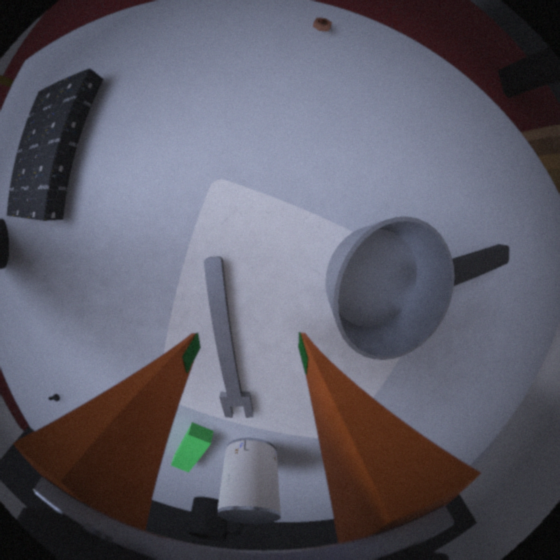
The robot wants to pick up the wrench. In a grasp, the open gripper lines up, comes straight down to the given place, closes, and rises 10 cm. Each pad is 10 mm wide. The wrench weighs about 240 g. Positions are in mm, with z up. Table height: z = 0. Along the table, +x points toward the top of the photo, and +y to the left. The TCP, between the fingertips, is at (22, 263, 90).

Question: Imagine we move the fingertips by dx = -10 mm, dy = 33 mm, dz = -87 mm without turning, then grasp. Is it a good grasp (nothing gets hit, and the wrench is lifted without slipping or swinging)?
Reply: Yes.
